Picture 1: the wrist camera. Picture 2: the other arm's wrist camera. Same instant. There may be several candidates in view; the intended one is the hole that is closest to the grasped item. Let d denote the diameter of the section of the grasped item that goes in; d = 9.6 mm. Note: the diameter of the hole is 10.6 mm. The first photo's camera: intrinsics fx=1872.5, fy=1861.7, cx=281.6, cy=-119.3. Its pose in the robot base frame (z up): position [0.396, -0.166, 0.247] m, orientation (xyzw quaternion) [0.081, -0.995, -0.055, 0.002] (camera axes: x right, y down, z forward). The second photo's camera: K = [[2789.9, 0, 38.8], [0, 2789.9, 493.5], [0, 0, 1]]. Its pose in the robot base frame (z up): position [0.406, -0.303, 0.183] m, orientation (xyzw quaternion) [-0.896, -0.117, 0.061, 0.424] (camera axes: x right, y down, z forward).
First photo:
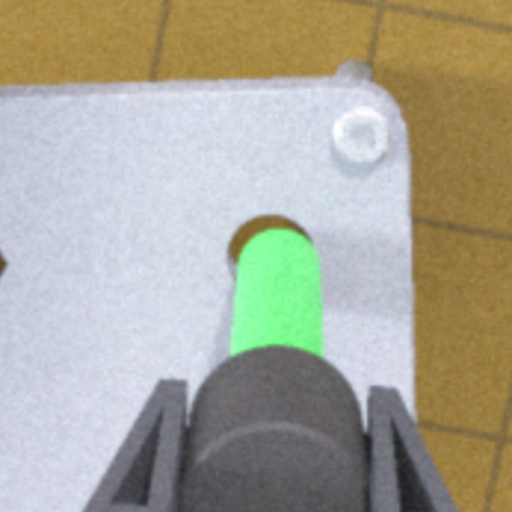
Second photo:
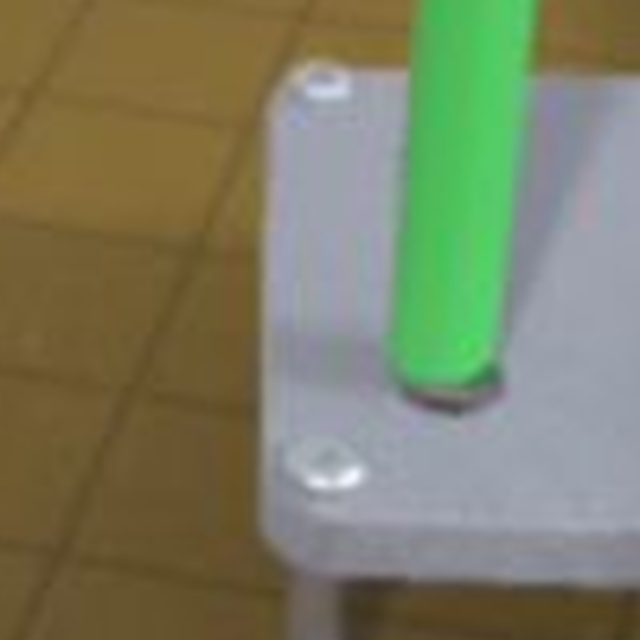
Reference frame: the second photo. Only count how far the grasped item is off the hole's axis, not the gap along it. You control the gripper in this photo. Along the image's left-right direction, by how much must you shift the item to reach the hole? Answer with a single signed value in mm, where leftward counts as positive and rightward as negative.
-1.1 mm
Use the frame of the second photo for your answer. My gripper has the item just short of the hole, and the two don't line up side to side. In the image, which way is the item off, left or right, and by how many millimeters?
Left, 1.1 mm
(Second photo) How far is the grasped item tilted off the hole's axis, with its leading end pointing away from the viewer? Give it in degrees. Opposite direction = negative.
0
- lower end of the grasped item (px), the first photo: (279, 269)
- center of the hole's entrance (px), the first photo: (270, 256)
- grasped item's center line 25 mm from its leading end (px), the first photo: (277, 344)
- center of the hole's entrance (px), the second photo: (448, 379)
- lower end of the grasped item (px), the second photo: (439, 350)
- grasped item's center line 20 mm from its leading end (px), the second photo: (457, 162)
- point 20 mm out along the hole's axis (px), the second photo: (467, 194)
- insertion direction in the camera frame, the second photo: [0.01, 0.77, 0.63]
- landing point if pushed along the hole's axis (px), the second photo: (436, 374)
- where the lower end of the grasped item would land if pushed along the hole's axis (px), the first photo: (279, 261)
